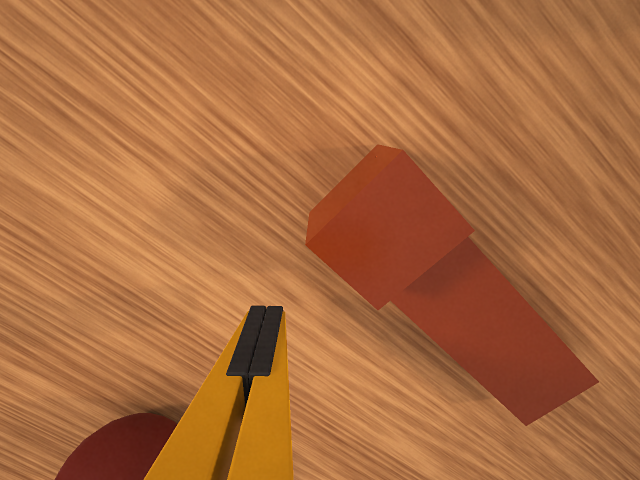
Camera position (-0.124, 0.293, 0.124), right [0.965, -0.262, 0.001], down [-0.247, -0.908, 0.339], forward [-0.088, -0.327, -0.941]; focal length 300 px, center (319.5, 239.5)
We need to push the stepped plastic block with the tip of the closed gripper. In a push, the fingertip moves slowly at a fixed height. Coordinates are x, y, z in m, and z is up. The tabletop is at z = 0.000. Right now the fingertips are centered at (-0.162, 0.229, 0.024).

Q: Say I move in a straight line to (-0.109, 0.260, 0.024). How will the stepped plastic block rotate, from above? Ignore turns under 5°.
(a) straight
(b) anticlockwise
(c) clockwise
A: c

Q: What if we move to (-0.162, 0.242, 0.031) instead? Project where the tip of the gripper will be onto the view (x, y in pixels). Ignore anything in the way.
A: (253, 306)

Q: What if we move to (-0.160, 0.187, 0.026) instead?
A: (302, 407)
